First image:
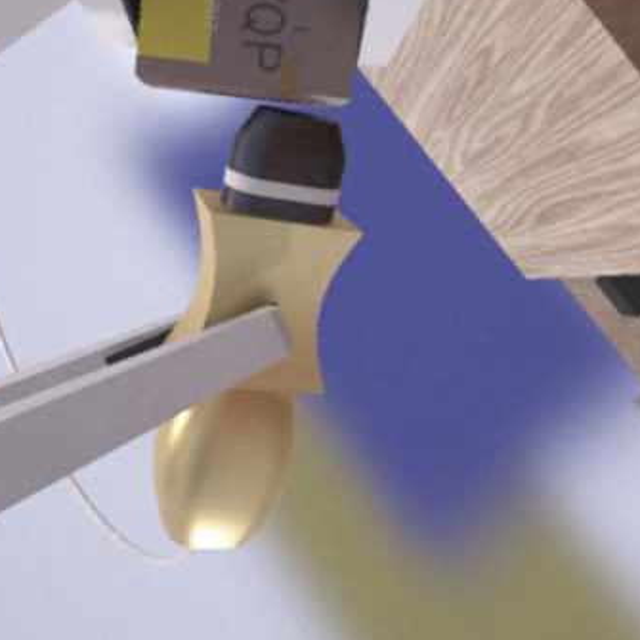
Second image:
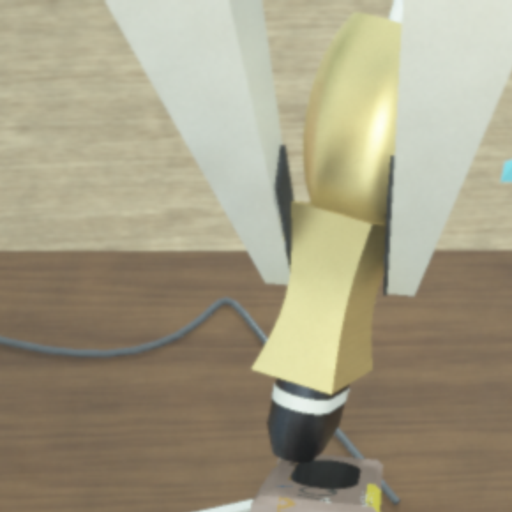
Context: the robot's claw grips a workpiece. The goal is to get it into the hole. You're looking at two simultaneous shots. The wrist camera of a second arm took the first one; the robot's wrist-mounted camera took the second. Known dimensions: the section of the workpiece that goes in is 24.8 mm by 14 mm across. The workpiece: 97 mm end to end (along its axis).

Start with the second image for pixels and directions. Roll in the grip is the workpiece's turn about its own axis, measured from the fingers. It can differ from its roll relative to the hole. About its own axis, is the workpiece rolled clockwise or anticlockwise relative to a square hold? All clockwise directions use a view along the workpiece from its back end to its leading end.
clockwise

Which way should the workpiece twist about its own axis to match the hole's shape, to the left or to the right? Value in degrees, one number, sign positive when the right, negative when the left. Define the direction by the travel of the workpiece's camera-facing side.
+13.2

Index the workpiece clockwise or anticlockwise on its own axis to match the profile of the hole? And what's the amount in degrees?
13.2° anticlockwise

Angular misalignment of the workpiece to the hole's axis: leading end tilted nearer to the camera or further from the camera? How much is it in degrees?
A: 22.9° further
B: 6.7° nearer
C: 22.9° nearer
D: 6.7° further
D

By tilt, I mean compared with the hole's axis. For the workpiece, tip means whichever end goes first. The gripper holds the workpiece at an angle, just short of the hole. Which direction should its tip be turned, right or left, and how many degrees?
Right, 7.5 degrees

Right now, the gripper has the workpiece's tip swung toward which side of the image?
Left

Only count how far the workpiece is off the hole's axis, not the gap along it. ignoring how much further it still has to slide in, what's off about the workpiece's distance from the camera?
it's too far
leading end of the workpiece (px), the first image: (298, 114)
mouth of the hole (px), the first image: (252, 97)
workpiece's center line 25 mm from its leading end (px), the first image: (273, 227)
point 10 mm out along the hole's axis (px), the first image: (248, 143)
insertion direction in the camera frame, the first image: [0.11, -0.99, -0.06]
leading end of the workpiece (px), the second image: (298, 450)
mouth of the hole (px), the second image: (326, 473)
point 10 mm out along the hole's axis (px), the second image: (330, 432)
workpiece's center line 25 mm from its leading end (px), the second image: (320, 353)
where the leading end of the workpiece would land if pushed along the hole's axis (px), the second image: (297, 460)
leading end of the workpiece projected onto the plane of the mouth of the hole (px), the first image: (300, 101)

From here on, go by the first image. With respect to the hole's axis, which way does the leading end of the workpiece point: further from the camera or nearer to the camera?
nearer

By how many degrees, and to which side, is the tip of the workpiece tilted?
6.4° to the right

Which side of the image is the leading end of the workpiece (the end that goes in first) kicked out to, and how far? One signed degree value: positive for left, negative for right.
-6.4°

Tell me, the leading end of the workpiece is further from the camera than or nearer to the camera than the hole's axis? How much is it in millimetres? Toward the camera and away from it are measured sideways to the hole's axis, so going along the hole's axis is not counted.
7 mm nearer

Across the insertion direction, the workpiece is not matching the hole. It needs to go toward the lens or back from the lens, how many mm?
Back from the lens, 7 mm.
